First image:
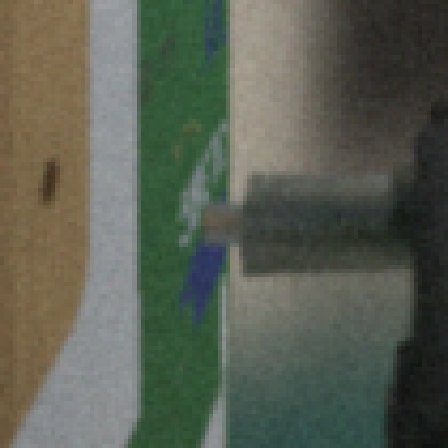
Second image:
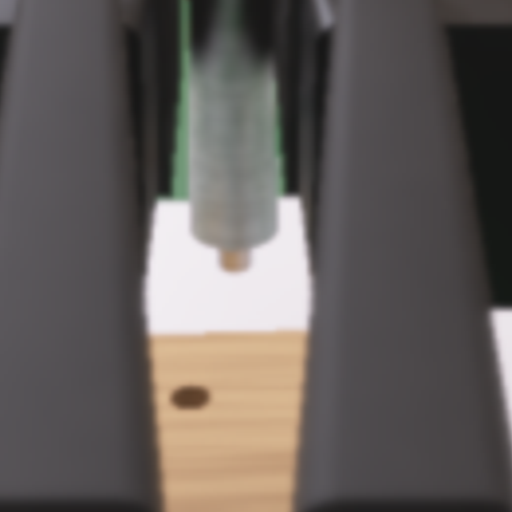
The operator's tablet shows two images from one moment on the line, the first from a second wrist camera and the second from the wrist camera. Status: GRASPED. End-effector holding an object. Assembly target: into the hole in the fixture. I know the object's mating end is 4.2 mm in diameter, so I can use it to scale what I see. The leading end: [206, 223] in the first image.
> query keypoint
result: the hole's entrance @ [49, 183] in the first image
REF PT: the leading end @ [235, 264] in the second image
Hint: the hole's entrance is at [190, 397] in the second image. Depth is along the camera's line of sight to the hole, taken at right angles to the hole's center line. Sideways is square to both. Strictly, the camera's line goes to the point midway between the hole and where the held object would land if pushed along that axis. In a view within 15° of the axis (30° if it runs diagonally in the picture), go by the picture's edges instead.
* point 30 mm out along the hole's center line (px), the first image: [334, 178]
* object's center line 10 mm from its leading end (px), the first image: [299, 223]
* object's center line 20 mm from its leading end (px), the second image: [231, 99]
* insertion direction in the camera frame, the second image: [0.03, 0.94, 0.33]
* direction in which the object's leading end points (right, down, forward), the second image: [0.02, 0.94, 0.33]
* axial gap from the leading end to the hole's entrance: 16.0 mm
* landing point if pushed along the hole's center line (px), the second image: [239, 386]
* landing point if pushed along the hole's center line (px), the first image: [56, 226]
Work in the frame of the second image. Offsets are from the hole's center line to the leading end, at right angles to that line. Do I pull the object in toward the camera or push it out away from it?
Pull it in toward the camera, 1.7 mm.
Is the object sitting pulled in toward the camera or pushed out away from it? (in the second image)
Pushed out away from the camera, 1.7 mm.
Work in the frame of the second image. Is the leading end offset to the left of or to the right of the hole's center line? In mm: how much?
5.7 mm right
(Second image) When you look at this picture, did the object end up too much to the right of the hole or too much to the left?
right
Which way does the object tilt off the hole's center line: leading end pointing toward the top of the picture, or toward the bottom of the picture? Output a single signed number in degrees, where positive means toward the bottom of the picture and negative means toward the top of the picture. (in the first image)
-1
